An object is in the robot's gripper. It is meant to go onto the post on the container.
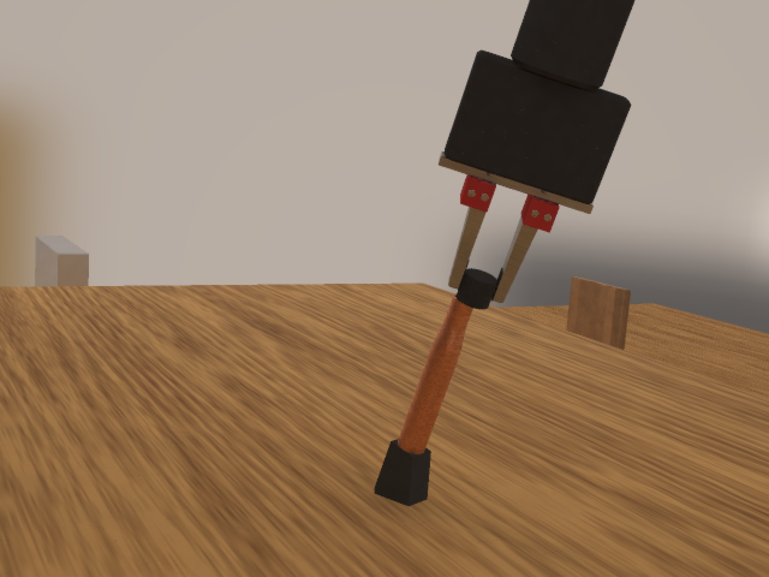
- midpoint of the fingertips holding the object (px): [475, 292]
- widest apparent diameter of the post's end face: 23 px
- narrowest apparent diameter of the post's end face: 7 px
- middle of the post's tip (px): [464, 298]
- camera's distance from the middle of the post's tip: 62.0 cm

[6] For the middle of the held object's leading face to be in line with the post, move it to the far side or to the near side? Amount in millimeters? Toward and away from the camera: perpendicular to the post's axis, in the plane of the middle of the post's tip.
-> Unclear from this view: somewhere between 1.0 mm to the far side and 11.0 mm to the far side. I'd look again from closer, or from another side.

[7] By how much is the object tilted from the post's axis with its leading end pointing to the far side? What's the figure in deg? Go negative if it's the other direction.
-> 2
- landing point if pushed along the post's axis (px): [471, 303]
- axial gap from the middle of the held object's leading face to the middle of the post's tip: 1.2 mm
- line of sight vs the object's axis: 70°
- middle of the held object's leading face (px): [472, 301]
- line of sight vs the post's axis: 71°
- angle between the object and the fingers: 2°
